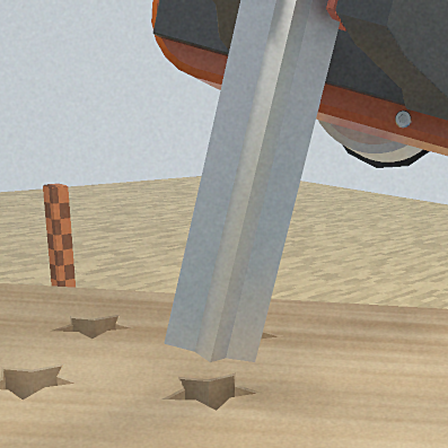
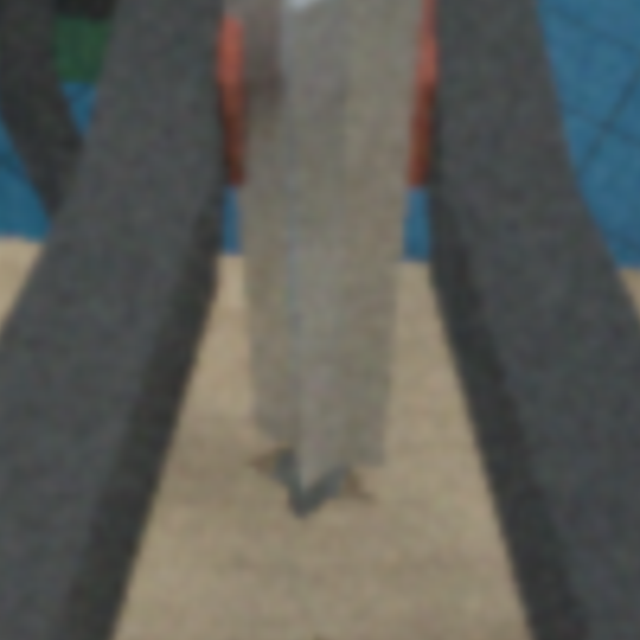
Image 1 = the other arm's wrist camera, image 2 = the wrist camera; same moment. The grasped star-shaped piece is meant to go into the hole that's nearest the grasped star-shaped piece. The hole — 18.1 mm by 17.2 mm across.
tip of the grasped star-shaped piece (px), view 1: (210, 349)
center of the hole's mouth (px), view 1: (211, 389)
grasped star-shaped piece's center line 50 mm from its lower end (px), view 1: (270, 95)
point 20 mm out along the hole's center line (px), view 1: (209, 294)
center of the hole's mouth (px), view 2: (312, 466)
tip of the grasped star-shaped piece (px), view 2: (325, 431)
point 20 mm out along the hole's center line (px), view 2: (343, 382)
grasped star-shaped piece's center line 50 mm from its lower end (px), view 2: (327, 220)
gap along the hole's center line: 8.7 mm
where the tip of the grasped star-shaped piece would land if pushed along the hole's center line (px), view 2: (312, 466)
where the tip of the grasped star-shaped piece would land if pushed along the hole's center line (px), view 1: (211, 389)
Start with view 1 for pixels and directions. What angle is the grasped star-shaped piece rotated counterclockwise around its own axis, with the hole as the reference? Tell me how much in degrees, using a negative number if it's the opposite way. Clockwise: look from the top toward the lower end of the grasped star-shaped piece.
-6
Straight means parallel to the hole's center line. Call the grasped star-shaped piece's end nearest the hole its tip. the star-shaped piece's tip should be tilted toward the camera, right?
no
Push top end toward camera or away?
toward
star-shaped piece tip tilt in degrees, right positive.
-13
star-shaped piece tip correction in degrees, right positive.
13
